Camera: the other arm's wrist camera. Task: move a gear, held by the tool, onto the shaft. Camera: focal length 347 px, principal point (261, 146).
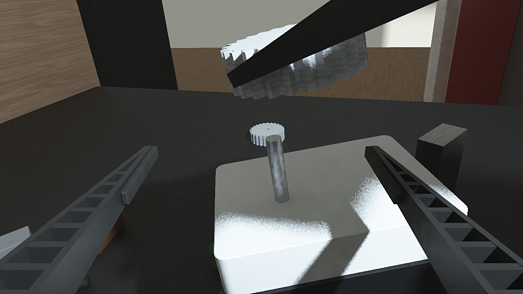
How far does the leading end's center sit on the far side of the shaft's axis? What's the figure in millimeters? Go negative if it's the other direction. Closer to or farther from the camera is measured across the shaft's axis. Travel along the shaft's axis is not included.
-10
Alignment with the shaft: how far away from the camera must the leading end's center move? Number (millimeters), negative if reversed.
10
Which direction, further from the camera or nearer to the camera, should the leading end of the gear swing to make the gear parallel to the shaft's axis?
further
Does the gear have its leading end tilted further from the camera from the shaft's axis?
no
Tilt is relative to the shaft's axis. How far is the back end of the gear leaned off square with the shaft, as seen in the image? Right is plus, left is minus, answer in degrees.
-5°
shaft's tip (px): (273, 138)
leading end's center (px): (297, 74)
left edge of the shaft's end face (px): (265, 139)
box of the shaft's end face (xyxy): [265, 134, 281, 141]
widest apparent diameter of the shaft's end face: 16 px
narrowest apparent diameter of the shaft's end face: 7 px
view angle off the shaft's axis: 65 degrees
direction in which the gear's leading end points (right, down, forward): [0.23, 0.89, 0.40]
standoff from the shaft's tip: 31 mm
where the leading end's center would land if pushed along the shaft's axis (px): (304, 144)
